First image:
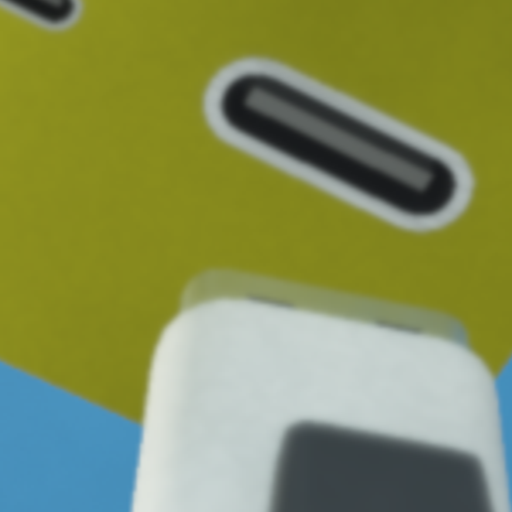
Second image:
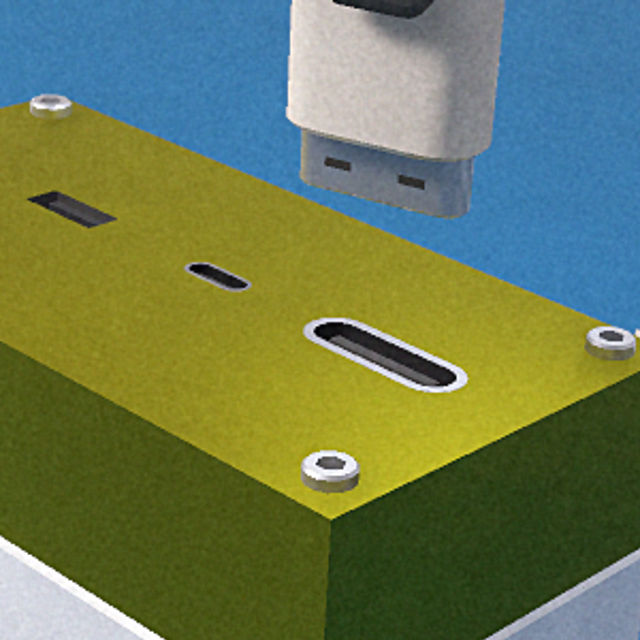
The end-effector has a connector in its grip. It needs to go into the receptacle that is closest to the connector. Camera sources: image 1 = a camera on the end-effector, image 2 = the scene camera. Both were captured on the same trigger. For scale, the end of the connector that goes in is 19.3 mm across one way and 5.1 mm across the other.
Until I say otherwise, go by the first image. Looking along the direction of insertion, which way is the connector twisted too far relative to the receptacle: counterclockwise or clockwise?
counterclockwise
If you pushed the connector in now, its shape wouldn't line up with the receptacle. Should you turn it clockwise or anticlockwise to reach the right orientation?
Turn it clockwise.
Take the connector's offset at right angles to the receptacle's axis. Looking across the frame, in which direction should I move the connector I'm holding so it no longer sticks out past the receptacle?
To the right.
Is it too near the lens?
No
